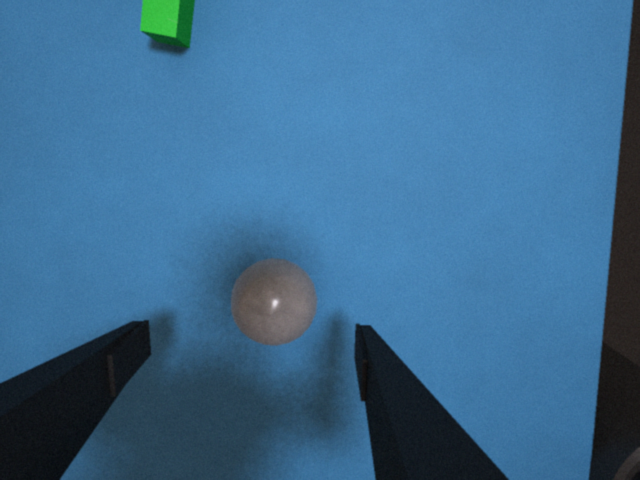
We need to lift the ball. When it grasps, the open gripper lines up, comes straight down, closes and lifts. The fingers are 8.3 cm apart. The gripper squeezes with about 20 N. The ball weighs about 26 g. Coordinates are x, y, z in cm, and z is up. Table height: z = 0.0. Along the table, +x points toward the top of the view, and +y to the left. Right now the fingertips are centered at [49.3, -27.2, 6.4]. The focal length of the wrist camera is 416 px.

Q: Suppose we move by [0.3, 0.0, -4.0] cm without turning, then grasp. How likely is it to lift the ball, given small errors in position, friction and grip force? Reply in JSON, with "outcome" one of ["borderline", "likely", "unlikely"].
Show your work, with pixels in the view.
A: Open fingertips: [181, 296] and [348, 299]
Their height above the table: 2.4 cm
Way in: clear.
The fingers overlap it by 1.9 cm from their tips.
Width at the pads: 4.2 cm
Once gripped, the pads press on it about 10° from head-on.
Weight: about 26 g
Center of mass: [274, 301], 0.3 cm horizontally from the middle of where it's gripped
The pads can hold that.
Answer: {"outcome": "likely"}

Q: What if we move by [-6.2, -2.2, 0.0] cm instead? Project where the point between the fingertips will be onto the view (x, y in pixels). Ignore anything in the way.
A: [306, 470]

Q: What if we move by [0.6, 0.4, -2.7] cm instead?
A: [253, 301]

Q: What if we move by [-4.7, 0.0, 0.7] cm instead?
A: [253, 451]

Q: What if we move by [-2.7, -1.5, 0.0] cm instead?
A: [290, 398]

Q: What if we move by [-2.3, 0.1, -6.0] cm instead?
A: [270, 330]

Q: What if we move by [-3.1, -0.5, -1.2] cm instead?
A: [270, 390]

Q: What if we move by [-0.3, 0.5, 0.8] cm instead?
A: [235, 356]
